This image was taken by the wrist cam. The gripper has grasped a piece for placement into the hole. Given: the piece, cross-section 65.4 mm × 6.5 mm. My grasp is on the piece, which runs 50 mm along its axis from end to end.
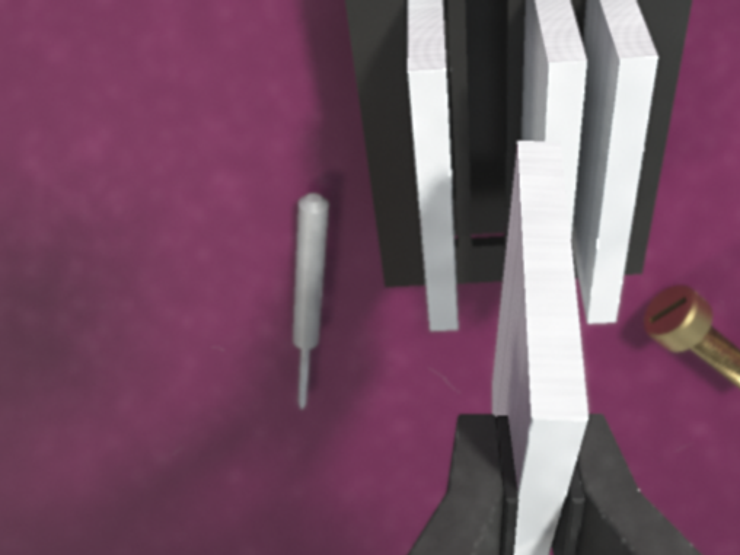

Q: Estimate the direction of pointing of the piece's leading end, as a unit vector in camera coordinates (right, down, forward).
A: [0.03, -0.80, 0.60]

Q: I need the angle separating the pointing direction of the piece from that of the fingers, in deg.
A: 19°

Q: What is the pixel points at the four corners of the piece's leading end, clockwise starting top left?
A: [518, 140], [560, 141], [522, 385], [492, 384]

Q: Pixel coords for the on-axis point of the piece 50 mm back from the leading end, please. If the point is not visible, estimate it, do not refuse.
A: [532, 537]

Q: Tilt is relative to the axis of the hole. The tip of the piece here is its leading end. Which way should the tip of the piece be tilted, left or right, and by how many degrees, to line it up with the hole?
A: Left, 3 degrees

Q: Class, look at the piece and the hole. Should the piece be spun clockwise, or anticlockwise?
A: anticlockwise

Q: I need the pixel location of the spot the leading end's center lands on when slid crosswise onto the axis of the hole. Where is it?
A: [504, 286]

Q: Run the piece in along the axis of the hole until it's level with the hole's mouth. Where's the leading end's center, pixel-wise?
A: [500, 130]

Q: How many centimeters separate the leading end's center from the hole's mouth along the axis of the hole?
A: 5.0 cm

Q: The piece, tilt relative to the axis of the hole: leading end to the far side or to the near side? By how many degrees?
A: Near side, 4°

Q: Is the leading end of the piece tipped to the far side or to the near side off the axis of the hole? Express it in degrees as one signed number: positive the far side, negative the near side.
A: -4

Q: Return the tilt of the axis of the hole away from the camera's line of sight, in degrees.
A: 33°

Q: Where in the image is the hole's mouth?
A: [487, 132]

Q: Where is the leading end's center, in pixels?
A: [520, 284]

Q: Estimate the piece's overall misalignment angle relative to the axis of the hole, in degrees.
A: 5°
